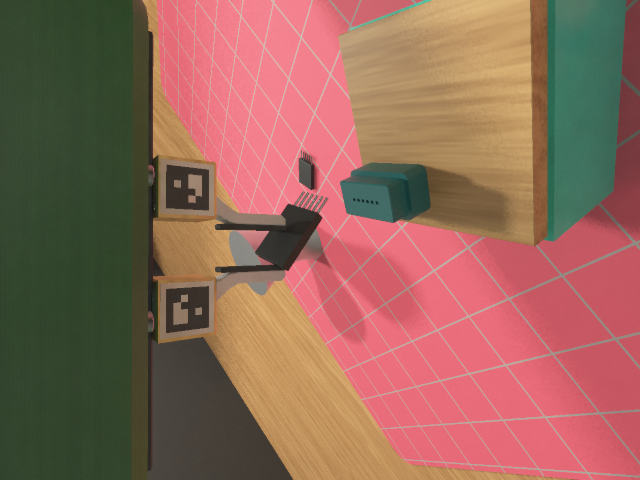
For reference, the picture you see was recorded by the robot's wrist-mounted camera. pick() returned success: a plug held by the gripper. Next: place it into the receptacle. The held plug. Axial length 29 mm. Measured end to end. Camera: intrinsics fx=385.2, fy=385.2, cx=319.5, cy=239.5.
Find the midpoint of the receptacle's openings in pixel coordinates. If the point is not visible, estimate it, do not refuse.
x=365, y=201

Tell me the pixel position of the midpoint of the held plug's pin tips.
x=315, y=194

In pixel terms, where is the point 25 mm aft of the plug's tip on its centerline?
x=277, y=251

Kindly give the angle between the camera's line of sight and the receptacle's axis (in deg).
52°

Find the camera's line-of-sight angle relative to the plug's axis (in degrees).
72°

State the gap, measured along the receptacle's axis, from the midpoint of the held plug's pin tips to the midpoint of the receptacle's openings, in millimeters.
17.9 mm

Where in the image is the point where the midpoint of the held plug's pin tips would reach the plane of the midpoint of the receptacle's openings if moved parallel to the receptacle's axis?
x=351, y=178

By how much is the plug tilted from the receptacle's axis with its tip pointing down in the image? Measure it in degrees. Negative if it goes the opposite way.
-30

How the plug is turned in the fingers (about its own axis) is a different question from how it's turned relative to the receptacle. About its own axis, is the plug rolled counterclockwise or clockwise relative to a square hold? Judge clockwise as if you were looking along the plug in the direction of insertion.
clockwise

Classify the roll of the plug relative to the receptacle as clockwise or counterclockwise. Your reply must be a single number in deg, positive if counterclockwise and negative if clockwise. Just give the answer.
-9

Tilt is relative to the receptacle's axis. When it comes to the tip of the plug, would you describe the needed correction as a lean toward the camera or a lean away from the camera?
Away

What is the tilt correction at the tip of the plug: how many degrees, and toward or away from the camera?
12° away from the camera

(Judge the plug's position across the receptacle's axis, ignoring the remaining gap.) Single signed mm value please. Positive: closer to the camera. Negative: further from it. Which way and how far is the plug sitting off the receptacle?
-2.2

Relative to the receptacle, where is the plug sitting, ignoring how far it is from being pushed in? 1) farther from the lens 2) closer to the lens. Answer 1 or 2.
1
